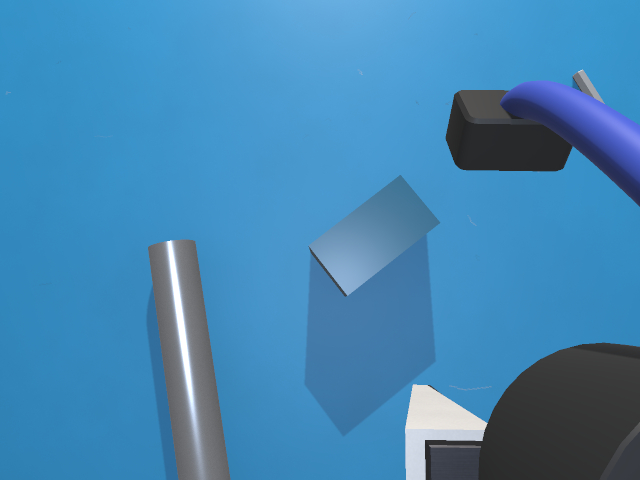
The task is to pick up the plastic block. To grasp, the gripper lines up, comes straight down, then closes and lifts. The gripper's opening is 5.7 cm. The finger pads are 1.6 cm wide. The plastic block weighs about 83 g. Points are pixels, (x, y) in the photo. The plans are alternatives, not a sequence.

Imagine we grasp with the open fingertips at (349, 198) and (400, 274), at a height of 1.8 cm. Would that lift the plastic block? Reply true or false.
true

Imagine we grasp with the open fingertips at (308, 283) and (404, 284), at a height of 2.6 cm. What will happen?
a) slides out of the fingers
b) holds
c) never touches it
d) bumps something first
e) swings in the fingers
a

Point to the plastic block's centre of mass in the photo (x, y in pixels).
(371, 238)

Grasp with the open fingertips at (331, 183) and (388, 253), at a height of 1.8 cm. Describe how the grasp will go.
A finger hits the plastic block on the way in.

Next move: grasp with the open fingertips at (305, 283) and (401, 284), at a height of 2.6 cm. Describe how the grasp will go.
It slips out as the fingers close.

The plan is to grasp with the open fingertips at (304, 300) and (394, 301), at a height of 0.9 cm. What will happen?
A finger catches its edge, and pushes it aside.

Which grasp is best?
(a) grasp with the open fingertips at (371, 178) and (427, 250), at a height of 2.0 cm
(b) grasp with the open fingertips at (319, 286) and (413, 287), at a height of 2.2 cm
(a)

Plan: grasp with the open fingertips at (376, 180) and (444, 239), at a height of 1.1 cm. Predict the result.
It's held firmly, and lifts cleanly.

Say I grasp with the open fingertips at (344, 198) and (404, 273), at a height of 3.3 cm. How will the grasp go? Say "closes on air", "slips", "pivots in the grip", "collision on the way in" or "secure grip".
secure grip

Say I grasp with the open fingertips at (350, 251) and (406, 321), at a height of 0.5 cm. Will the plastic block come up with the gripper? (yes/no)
no

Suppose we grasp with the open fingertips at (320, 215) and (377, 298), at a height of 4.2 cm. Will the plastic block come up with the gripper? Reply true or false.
false

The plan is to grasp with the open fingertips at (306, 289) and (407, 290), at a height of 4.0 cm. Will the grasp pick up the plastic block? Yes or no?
No
